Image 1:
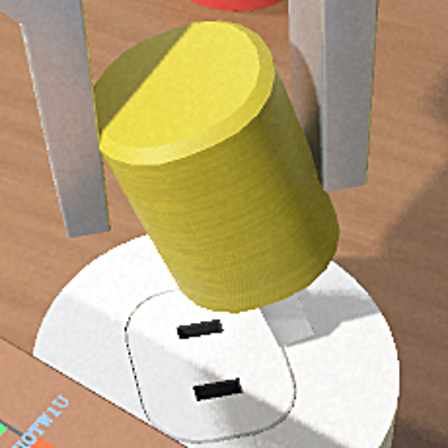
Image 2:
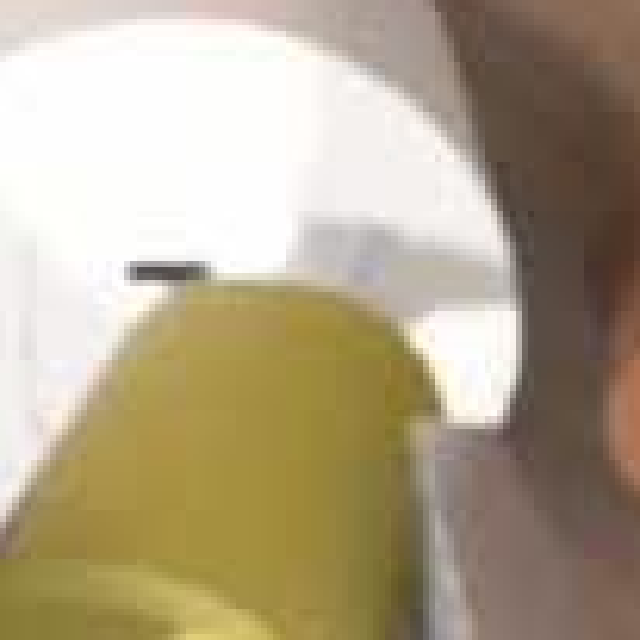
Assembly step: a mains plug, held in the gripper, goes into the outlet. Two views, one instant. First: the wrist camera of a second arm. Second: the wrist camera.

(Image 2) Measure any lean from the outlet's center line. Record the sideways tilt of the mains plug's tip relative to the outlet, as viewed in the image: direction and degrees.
Right, 17°

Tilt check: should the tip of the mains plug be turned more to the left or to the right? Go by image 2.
left

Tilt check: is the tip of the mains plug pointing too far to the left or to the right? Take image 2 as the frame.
right

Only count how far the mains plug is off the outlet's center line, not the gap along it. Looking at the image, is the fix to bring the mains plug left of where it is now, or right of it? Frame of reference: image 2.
The fix is to bring it left.

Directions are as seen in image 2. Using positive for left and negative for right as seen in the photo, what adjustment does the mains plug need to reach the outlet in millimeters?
+15.0 mm

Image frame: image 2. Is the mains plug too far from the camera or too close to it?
Too close to the camera, by 4.6 mm.
